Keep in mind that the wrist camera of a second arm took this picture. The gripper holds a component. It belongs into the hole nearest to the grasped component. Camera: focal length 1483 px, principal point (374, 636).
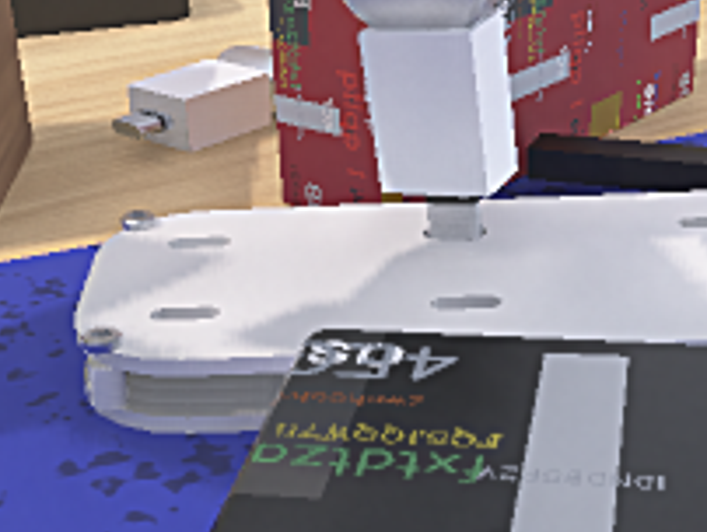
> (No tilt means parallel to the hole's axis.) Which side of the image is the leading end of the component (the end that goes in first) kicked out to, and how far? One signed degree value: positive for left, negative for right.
-7°
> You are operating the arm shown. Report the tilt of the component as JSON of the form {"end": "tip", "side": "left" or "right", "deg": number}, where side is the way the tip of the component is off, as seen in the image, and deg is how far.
{"end": "tip", "side": "right", "deg": 7}
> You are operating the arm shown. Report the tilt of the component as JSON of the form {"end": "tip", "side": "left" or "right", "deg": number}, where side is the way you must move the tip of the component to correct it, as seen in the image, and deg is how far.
{"end": "tip", "side": "left", "deg": 7}
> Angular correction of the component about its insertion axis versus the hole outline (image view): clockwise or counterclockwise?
counterclockwise
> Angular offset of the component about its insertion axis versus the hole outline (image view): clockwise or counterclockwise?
clockwise
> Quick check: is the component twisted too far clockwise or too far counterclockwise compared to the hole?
clockwise
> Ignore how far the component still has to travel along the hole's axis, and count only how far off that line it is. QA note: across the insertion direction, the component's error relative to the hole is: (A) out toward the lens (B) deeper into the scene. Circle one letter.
A
